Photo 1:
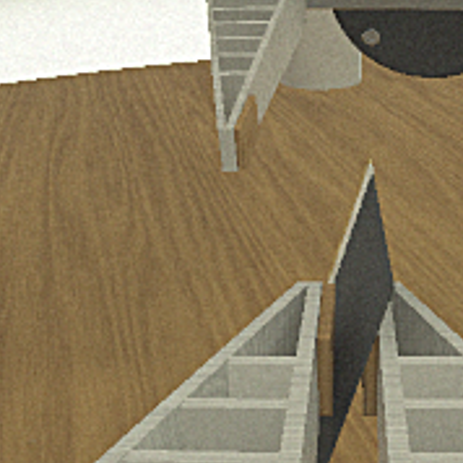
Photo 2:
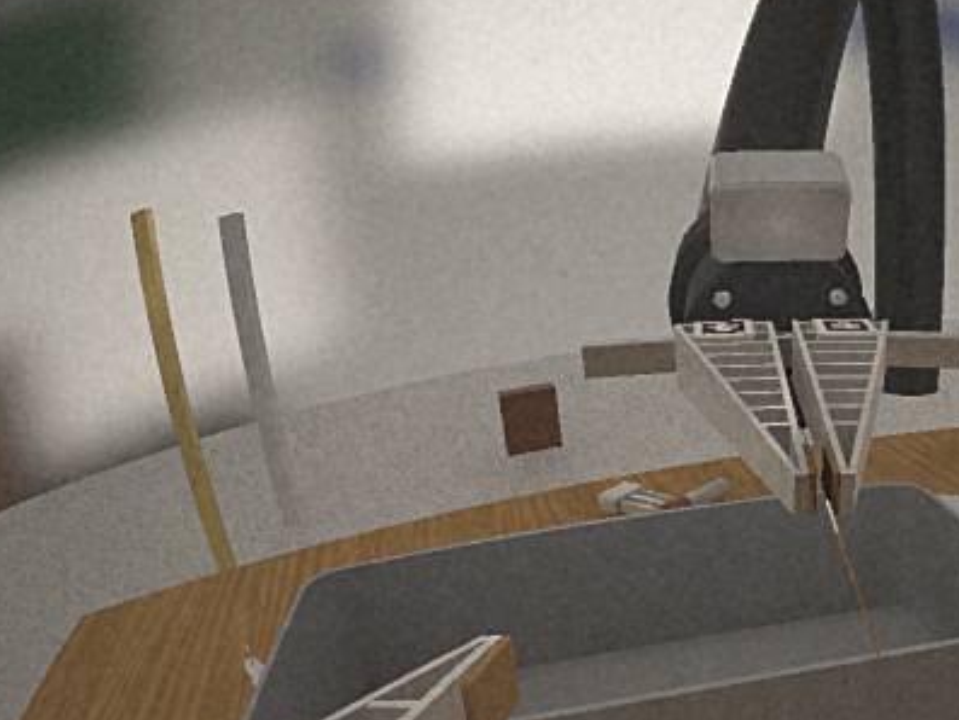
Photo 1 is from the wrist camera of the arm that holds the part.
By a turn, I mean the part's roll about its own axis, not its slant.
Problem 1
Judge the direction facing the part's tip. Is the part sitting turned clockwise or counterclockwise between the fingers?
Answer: Counterclockwise

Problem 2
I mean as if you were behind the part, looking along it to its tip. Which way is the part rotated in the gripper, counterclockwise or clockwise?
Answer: Clockwise

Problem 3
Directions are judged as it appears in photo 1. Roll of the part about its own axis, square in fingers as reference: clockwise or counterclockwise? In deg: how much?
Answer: Clockwise, 18°

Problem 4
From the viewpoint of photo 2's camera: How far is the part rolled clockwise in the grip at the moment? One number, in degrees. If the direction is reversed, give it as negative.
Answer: -18
